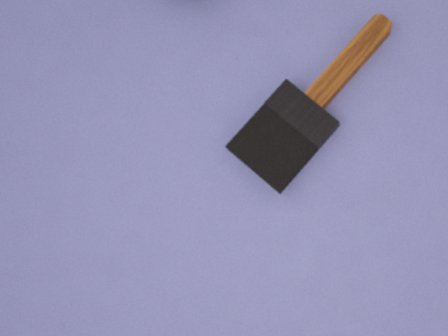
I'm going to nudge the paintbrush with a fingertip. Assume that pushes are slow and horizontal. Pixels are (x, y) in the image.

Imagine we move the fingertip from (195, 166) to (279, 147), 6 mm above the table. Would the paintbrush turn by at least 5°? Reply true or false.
true
